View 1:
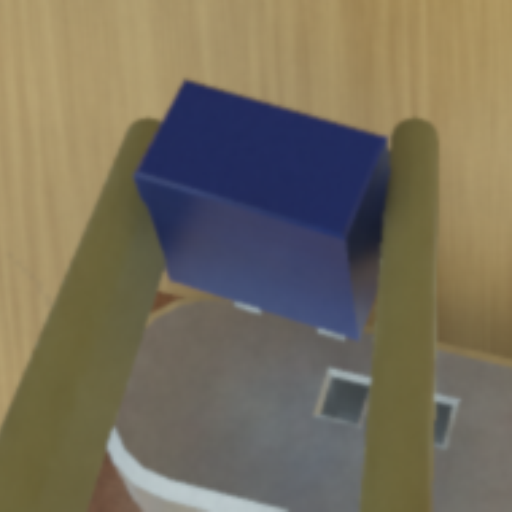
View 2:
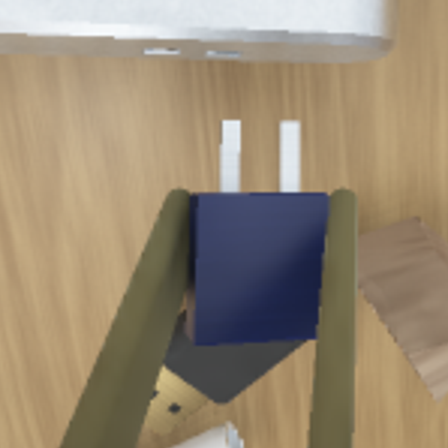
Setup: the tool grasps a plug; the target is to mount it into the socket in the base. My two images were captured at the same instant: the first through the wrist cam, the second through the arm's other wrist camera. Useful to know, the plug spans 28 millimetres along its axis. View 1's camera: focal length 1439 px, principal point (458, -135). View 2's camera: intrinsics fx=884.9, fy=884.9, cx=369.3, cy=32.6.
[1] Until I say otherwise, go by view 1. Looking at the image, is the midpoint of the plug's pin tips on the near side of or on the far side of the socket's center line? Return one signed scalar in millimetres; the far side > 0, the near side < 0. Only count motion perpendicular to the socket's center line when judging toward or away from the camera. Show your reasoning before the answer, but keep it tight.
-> View 1: tip at (293, 310), socket at (386, 407)
View 2: tip at (259, 122), socket at (193, 52)
Let g be the gap along the axis, d the offset away from view 1's camera, and s the offset to the right in view 1
s ≈ -6.8 mm
In view 1 it looks 9.2 mm out along the axis: 0.35 g + 0.93 d + 0.06 s = 9.2
In view 2 it looks 9.1 mm out along the axis: 0.99 g + 0.13 d + 0.06 s = 9.1
Solving: g = 8.7 mm, d = 7.1 mm
So: 7.1
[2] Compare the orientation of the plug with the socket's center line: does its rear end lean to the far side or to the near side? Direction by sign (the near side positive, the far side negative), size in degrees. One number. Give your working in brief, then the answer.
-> If it were straight, the plug would be seen about 25° from end-on
It's seen about 25° from end-on
Its rear end leans 25 - 25 = 0°
So: 0
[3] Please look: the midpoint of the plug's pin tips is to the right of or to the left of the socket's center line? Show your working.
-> Tip at (293, 310), socket at (386, 407)
Gap along the axis ≈ 8.7 mm
Pushed straight in, it lands at (302, 349)
Its miss has a component of 74.1 px left
Scale that way ≈ 10.84 px/mm
Offset = 74.1 / 10.84 = 6.8 mm
So: left
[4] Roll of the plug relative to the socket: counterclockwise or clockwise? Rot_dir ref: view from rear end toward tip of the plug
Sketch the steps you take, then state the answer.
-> Across its tip, its midline runs from (240, 293) to (348, 327)
Matched to the socket, that would run from (239, 297) to (349, 323)
So it's rolled about 4° clockwise
So: clockwise
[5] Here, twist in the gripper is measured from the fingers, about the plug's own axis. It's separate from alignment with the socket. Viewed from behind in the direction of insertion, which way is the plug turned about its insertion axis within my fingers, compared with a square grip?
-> Clockwise
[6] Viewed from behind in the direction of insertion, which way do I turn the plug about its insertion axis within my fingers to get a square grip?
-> Anticlockwise
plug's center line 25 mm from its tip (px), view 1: (264, 172)
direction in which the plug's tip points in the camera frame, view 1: [0.00, 0.66, 0.75]
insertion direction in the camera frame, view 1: [0.00, 0.66, 0.75]
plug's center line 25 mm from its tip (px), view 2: (256, 314)
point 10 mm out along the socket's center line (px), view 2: (190, 129)
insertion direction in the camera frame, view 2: [0.00, -0.99, 0.17]
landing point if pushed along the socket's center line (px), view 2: (260, 58)
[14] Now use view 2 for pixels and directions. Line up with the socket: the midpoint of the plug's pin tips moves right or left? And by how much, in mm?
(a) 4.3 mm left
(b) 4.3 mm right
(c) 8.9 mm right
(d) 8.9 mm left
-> d
